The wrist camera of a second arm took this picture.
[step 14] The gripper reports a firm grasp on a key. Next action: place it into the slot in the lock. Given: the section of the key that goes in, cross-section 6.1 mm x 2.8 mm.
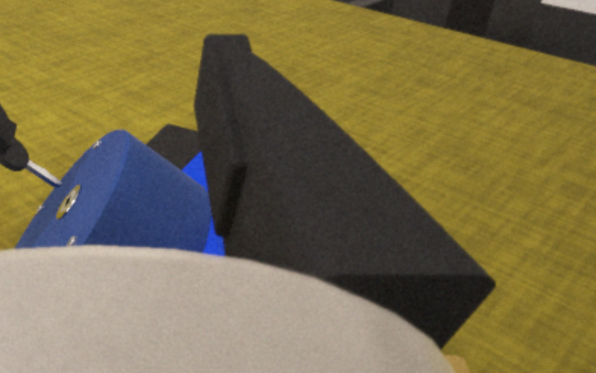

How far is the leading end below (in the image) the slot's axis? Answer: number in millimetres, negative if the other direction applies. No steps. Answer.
-4.2
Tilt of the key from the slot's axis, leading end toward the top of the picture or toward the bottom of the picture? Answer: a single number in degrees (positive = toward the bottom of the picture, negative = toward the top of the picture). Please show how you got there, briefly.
Leading end at x=59, y=185
30 mm back along its center line: x=13, y=153
If it were straight, that would be at x=12, y=152
The difference has a component of 1.3 px toward the bottom of the picture
At about 1.99 px/mm, that's 1.3 / 1.99 = 0.7 mm
Its tail end leans asin(0.7 / 30) = 1° that way, so its leading end points toward the top of the picture
Answer: -1
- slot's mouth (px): x=67, y=201
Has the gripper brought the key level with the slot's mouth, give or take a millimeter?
yes
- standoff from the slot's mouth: 0.7 mm
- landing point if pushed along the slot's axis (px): x=60, y=185
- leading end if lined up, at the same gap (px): x=66, y=200
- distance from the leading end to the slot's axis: 35.2 mm
